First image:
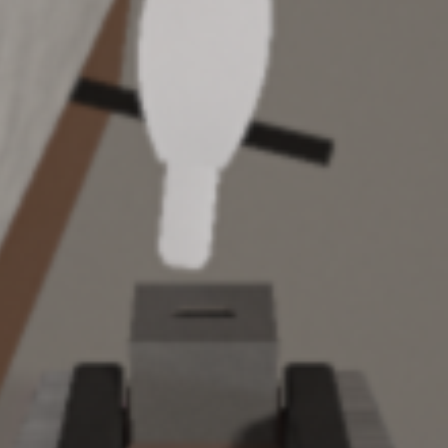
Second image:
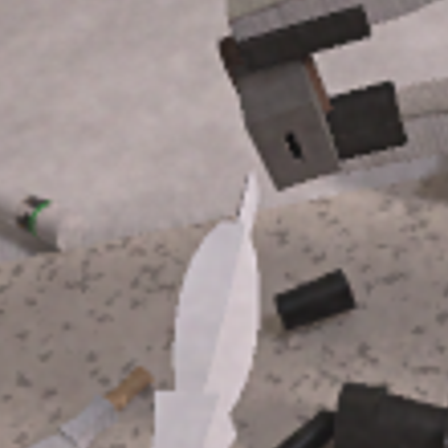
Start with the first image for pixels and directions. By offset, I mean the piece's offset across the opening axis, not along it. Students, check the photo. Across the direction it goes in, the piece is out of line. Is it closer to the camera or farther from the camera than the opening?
Farther

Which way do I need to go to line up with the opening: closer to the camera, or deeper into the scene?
Closer to the camera.

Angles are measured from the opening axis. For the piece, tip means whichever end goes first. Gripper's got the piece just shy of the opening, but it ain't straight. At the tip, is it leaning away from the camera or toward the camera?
Toward

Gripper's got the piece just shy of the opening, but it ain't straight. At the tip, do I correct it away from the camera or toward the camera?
Away

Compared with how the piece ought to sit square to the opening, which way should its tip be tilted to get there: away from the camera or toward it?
Away from the camera

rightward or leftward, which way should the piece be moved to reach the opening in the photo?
rightward

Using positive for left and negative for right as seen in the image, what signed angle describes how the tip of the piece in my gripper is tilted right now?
6.1°
